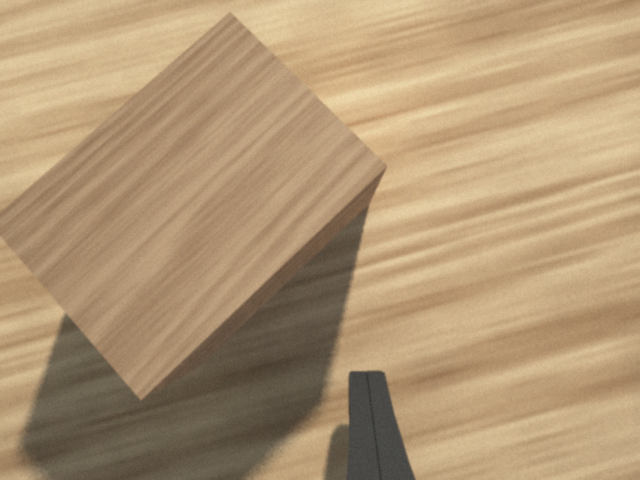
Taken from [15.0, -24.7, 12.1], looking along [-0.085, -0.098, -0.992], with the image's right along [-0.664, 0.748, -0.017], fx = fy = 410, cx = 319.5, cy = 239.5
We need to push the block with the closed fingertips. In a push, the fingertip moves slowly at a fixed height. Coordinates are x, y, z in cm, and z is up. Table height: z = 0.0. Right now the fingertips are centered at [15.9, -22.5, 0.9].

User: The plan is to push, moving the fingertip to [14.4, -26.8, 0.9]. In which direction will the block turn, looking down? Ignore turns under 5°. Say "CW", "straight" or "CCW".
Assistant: CCW
